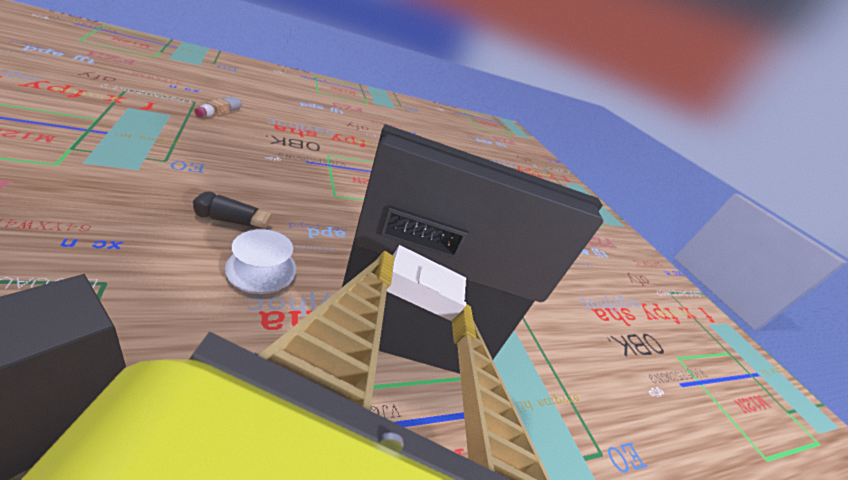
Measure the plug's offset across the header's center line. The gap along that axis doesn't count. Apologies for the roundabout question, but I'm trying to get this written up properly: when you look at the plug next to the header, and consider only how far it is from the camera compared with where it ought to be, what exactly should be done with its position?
Move it closer to the camera
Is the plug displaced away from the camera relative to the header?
Yes
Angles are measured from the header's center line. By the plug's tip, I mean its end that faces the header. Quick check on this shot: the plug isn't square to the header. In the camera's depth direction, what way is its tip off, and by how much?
Toward the camera, 4°
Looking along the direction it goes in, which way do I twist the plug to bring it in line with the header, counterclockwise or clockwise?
Twist it 10° counterclockwise.
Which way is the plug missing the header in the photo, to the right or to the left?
It's missing it to the right.
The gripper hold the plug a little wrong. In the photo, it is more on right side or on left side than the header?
Right side
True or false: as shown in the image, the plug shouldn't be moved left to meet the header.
False
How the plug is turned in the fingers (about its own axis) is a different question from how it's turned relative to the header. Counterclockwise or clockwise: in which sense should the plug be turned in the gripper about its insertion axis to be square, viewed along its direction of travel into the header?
Clockwise
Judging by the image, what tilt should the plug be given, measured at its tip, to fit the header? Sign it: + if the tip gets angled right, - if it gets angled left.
-2°
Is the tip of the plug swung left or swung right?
It's swung right.
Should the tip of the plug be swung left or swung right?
It should be swung left.
